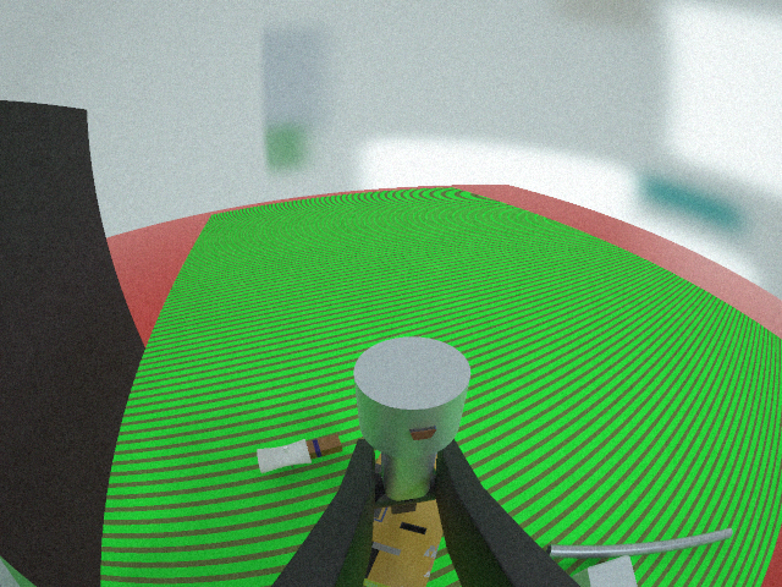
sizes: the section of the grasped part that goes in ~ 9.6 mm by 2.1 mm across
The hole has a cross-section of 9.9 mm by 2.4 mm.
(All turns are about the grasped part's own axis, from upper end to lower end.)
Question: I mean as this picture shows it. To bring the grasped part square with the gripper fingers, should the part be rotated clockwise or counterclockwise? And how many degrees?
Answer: 8 degrees clockwise

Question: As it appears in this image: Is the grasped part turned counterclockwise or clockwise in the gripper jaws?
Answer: Counterclockwise
